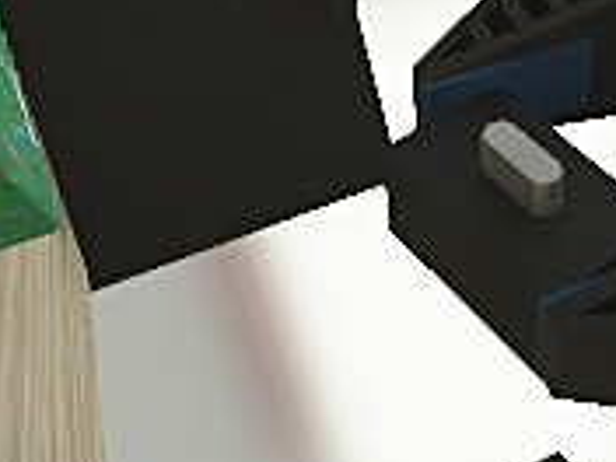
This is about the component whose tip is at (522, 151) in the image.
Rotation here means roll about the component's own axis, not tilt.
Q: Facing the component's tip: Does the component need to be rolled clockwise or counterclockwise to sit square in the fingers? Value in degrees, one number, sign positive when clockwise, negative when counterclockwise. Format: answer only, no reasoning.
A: 17

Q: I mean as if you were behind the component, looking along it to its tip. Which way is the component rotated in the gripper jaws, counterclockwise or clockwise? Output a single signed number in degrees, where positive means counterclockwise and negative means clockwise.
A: -17
